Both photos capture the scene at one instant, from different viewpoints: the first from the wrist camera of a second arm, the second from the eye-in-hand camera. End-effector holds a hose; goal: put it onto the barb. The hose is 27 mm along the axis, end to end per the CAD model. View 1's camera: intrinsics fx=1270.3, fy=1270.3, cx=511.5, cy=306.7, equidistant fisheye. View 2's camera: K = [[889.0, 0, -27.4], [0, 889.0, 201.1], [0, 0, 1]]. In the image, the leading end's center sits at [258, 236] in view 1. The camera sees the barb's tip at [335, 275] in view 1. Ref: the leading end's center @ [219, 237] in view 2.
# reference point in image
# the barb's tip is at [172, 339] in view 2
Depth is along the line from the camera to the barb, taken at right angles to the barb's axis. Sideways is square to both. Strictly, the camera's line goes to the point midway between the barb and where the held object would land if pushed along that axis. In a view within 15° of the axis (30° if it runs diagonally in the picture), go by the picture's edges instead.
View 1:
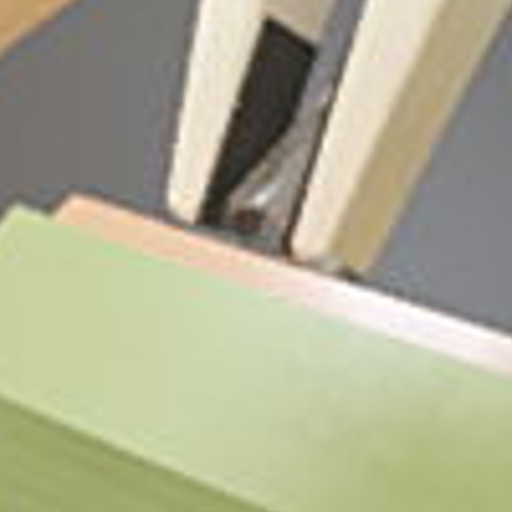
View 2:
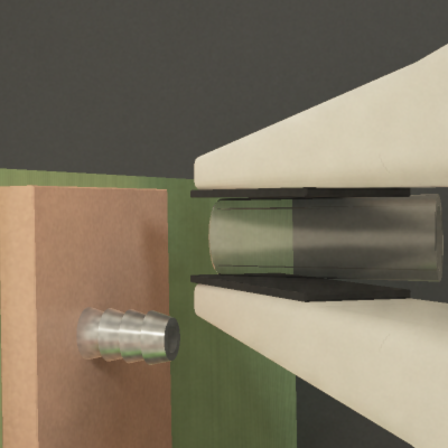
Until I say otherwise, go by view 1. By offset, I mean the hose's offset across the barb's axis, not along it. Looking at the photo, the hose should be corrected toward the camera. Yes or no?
Yes
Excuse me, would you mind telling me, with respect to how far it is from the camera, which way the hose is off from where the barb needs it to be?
Too far from the camera
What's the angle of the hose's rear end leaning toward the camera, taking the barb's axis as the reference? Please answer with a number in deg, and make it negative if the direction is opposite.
-1
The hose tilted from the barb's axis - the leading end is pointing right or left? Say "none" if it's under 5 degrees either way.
none
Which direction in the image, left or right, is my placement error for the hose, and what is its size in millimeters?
Left, 9.4 mm
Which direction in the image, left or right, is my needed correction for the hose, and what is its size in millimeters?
Right, 9.4 mm
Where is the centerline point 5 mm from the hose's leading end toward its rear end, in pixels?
[280, 210]
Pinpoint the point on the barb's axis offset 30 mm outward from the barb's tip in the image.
[455, 111]
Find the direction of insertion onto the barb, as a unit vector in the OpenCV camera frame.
[-0.40, 0.68, -0.62]
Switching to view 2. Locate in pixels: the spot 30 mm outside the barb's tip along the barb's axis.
[413, 356]
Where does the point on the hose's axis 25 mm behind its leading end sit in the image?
[421, 237]
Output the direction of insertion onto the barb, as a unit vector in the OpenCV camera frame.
[-0.83, 0.02, 0.56]
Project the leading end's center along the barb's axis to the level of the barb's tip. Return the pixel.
[182, 236]
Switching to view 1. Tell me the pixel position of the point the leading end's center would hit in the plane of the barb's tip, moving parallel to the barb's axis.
[233, 268]
